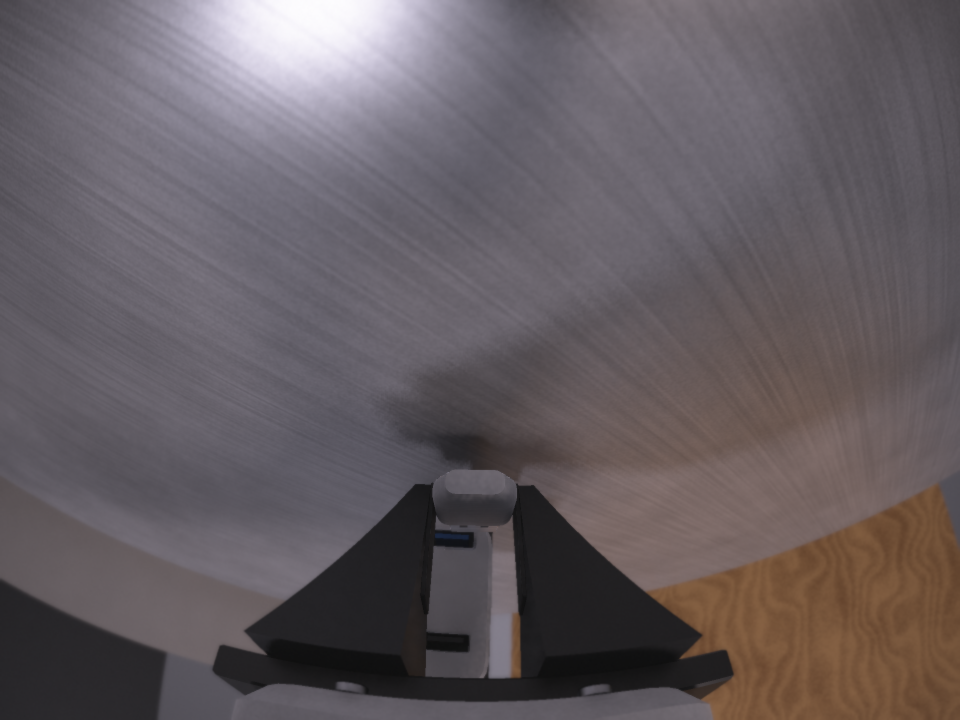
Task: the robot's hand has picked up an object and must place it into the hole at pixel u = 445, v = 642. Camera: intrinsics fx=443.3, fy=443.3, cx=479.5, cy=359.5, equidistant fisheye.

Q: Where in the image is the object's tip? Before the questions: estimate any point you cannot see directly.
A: (473, 524)
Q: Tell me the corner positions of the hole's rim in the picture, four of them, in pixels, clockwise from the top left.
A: (422, 631), (469, 634), (468, 652), (420, 649)
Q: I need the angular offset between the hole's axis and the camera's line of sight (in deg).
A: 4
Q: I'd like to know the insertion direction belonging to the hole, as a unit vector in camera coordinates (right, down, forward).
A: [-0.02, 0.64, 0.77]
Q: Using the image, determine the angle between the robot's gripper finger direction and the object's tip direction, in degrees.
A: 70
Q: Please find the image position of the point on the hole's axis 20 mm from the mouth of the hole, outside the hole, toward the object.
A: (439, 637)
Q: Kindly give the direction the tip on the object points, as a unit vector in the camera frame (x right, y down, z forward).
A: [-0.02, 0.61, 0.80]
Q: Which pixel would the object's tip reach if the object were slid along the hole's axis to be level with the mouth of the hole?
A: (473, 534)
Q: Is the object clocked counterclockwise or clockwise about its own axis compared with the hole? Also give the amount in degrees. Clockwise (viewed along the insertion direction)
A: 2° counterclockwise
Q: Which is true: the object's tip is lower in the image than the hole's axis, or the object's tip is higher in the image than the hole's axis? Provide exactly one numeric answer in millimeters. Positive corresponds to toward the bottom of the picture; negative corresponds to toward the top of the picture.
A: -31.3
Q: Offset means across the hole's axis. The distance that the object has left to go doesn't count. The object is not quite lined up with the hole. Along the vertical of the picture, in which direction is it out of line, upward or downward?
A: Upward
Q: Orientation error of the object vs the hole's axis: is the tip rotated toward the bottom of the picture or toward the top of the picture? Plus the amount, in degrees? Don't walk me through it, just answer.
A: 2° up
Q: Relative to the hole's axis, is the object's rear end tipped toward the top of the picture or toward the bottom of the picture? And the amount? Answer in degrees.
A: 2° down
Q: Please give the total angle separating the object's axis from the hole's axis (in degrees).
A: 2
